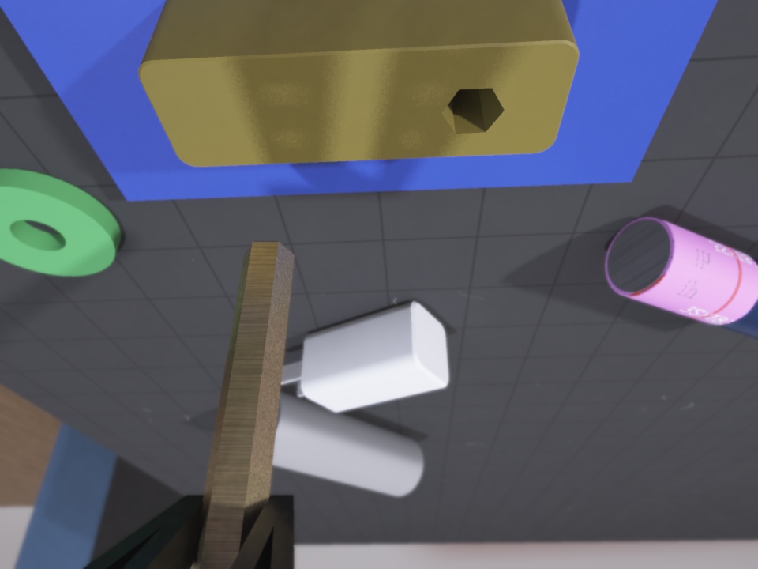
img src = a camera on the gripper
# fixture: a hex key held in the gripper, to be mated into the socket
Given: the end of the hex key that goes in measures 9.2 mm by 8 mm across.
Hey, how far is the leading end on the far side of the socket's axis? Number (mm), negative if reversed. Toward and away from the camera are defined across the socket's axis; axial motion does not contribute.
+25.5
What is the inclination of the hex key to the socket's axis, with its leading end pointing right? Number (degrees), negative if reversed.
0
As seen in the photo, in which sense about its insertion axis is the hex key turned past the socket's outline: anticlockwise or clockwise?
clockwise
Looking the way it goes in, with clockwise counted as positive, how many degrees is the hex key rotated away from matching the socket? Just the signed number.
+3
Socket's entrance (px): (472, 111)
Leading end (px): (269, 252)
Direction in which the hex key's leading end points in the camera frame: [0.00, -0.84, 0.55]
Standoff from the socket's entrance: 9.2 mm
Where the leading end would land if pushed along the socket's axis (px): (274, 214)
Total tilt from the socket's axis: 0 degrees
